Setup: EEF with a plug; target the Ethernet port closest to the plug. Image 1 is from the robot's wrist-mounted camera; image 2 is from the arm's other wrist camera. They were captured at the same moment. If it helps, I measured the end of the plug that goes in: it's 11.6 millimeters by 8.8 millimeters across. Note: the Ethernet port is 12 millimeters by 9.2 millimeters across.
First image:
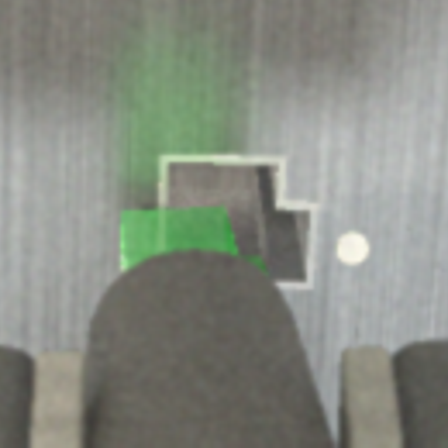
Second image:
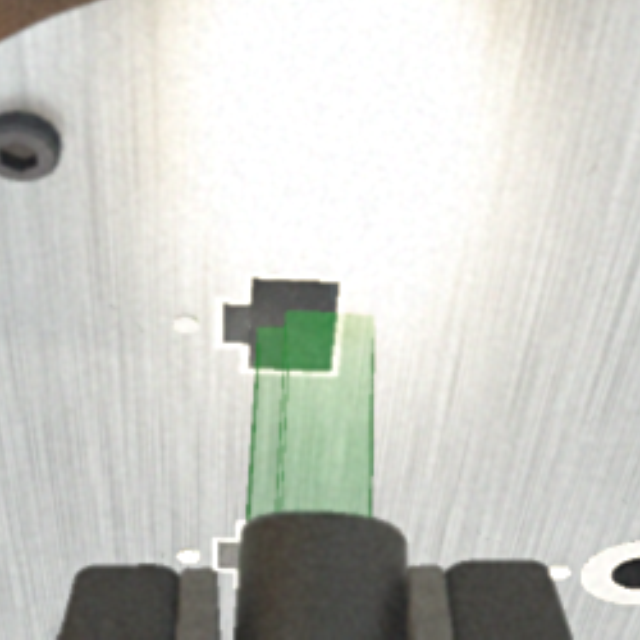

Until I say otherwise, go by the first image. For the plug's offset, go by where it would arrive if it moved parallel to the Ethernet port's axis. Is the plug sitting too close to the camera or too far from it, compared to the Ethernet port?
Too far
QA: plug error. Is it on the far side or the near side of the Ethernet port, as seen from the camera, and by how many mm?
Far side, 2 mm
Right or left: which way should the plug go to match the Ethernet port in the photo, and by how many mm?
Right, 3 mm
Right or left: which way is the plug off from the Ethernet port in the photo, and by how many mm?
Left, 3 mm
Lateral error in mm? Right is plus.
-3 mm
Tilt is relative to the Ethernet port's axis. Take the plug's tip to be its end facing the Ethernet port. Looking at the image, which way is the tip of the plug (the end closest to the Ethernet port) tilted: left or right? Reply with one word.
left
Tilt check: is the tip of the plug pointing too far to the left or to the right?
left
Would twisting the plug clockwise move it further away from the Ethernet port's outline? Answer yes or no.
No
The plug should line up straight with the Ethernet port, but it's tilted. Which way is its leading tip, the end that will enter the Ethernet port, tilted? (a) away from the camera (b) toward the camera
a
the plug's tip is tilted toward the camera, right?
no
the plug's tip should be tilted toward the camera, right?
yes
